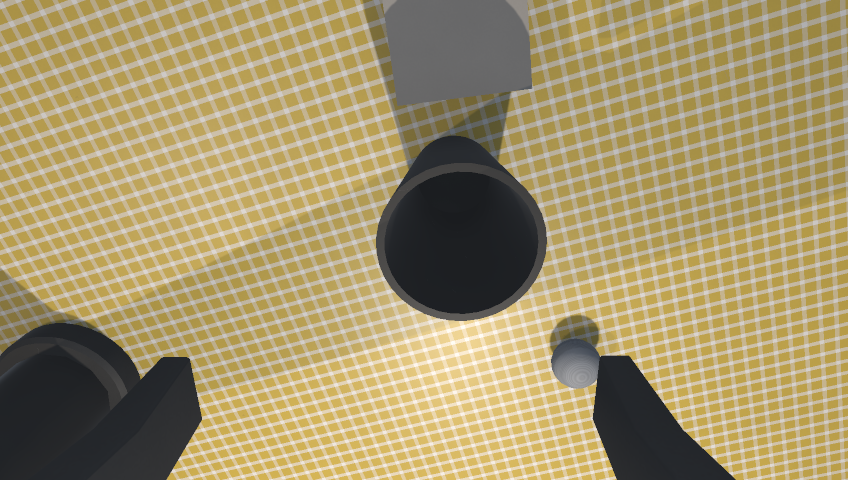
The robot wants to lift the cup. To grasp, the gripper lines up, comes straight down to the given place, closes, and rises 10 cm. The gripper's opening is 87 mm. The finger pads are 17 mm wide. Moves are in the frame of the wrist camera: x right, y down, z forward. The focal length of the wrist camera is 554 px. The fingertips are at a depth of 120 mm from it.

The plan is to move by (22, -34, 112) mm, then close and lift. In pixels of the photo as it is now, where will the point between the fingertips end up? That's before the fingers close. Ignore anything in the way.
(461, 235)

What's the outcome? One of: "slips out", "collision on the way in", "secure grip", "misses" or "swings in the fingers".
secure grip

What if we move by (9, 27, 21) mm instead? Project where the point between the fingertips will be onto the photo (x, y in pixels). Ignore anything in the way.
(434, 474)

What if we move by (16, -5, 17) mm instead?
(462, 351)

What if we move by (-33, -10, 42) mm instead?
(288, 316)

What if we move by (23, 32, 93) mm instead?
(466, 408)

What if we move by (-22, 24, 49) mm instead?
(329, 426)

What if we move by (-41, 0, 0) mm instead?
(206, 389)

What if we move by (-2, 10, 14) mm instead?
(388, 414)
